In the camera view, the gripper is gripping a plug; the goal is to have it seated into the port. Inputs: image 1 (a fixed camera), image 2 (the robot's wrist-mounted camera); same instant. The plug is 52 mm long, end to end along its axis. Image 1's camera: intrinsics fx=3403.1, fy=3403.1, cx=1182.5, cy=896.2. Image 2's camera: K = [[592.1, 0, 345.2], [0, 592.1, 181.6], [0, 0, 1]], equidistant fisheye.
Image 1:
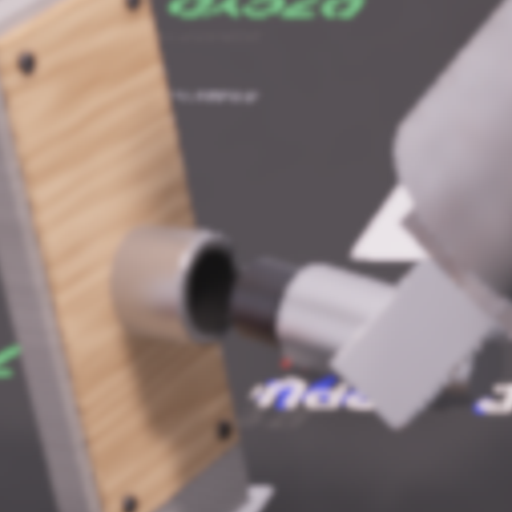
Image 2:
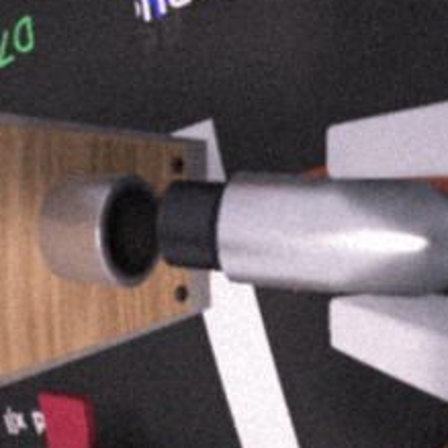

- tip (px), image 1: [246, 295]
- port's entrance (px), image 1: [211, 290]
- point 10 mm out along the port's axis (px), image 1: [257, 296]
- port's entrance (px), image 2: [133, 231]
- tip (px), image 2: [164, 222]
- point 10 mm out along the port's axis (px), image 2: [179, 232]
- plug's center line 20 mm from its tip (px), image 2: [272, 230]
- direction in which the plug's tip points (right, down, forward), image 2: [-0.99, -0.04, 0.16]
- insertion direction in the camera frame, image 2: [-0.96, 0.02, 0.28]
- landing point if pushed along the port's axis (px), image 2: [136, 222]
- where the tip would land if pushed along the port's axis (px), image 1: [217, 291]
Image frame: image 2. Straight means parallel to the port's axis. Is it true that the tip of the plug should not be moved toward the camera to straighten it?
Yes
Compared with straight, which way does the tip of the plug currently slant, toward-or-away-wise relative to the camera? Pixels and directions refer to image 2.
Toward the camera
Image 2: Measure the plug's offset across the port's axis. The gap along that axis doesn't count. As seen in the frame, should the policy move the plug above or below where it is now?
Below
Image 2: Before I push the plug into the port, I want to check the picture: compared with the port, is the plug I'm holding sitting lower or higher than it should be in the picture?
higher
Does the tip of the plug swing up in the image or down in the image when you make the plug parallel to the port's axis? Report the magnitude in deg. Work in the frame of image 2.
3° down
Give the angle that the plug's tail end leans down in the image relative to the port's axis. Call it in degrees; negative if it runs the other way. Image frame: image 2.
3
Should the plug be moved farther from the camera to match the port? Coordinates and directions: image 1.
No
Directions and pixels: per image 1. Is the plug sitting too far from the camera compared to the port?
Yes
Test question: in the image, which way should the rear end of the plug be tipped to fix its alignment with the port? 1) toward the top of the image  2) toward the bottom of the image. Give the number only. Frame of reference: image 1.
1
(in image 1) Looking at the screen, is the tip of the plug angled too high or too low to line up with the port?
Too high
